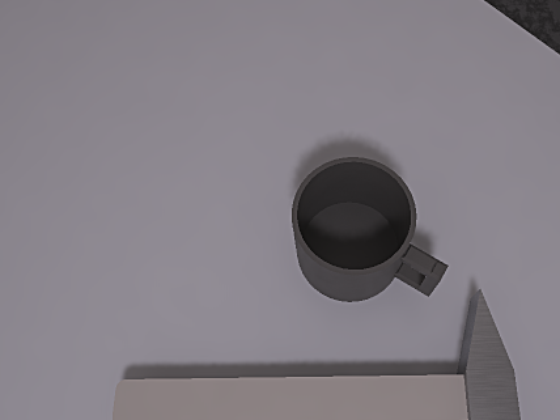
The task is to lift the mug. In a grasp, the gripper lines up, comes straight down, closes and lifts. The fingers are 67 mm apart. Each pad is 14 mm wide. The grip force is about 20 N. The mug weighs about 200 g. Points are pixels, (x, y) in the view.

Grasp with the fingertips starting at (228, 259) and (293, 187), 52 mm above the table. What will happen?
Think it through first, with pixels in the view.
Way in: clear.
Between the pads: nothing. They close 3 mm to the side of it.
Answer: The fingers miss it, and close on air.
